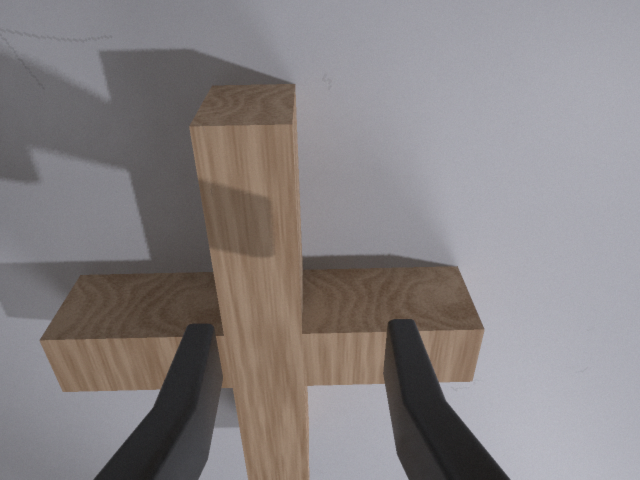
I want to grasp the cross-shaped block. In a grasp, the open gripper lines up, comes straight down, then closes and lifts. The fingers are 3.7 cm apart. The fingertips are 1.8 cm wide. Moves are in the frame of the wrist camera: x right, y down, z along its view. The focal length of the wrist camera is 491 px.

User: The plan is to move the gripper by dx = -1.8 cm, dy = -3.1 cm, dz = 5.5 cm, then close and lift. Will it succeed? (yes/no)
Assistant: yes

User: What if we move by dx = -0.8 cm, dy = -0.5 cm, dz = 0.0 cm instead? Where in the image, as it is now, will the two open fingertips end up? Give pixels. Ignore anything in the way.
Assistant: (181, 332) and (347, 328)

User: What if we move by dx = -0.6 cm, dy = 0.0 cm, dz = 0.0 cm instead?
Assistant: (190, 353) and (356, 349)

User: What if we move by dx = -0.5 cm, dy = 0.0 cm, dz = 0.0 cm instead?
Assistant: (197, 353) and (364, 349)

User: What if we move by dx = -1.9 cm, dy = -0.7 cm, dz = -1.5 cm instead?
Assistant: (106, 336) and (299, 331)
